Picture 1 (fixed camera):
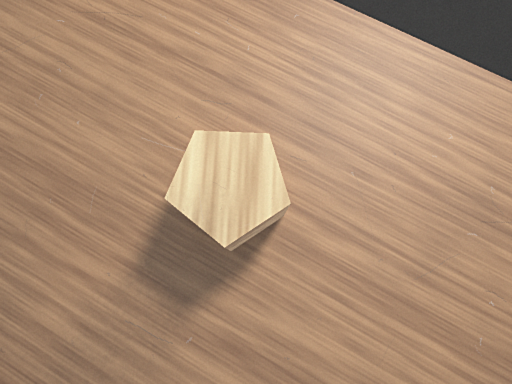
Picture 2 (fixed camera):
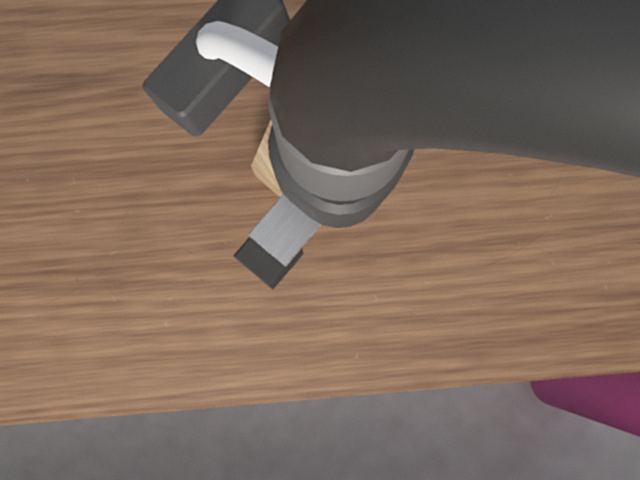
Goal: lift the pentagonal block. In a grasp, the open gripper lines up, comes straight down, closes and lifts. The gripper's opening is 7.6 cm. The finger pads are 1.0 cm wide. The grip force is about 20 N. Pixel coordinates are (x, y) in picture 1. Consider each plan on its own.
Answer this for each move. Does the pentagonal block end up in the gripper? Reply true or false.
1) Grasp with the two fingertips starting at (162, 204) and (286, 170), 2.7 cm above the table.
true
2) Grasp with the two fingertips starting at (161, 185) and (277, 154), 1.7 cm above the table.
true
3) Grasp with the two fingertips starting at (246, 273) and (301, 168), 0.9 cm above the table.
false
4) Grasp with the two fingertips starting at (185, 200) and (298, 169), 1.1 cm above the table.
false
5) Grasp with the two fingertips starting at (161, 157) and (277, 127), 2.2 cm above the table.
false
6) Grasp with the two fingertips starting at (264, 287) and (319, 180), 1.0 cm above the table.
false
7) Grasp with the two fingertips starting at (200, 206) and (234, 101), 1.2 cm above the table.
false
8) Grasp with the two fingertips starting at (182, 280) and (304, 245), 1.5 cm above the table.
false
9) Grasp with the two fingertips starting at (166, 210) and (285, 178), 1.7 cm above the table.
true
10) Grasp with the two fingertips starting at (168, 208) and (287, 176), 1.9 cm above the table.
true
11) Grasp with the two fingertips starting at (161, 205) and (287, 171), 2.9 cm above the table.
true
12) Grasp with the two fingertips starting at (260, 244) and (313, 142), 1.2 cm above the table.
false
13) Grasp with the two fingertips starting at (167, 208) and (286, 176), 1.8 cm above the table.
true
